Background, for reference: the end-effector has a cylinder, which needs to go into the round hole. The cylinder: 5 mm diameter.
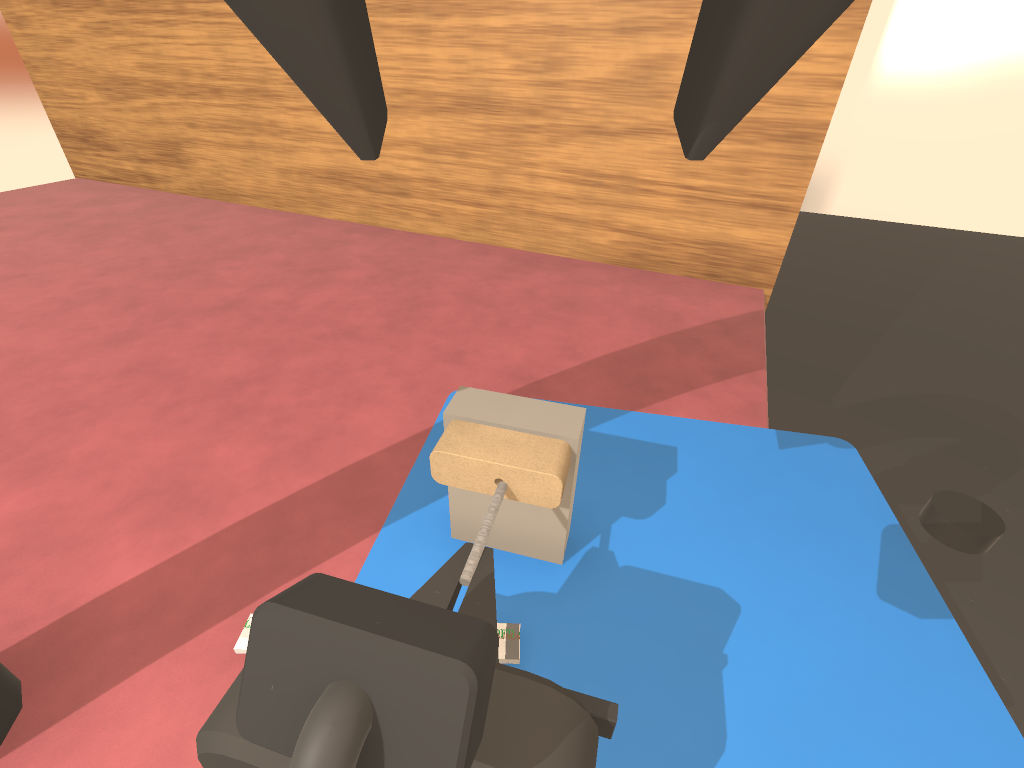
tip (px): x=503, y=485
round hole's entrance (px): x=499, y=482
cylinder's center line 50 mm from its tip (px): x=470, y=566
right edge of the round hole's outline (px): x=504, y=484
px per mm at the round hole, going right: 2.0
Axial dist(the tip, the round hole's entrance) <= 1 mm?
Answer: yes
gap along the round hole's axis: 0.1 mm
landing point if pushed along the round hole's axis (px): x=503, y=485
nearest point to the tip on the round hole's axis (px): x=499, y=482
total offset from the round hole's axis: 2.4 mm
